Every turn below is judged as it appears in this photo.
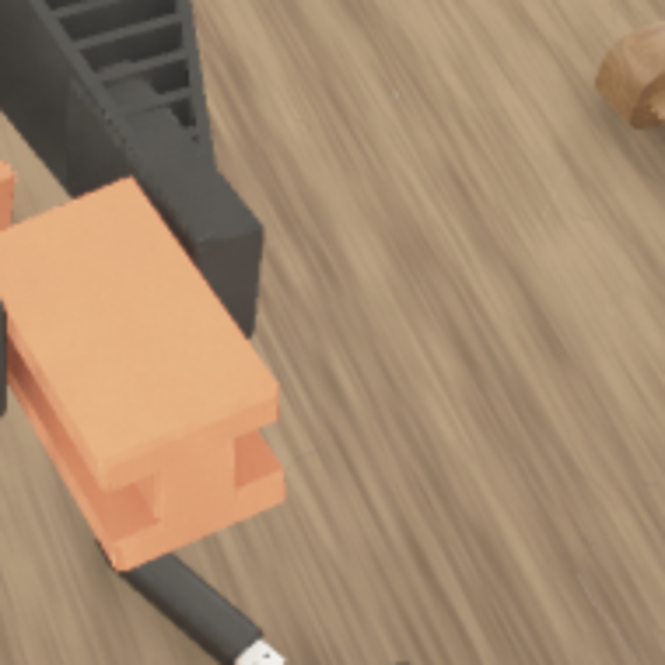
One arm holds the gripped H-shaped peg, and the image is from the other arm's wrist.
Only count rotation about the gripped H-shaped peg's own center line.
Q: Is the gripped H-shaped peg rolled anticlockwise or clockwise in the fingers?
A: Anticlockwise
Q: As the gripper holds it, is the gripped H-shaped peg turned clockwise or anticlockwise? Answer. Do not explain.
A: Anticlockwise
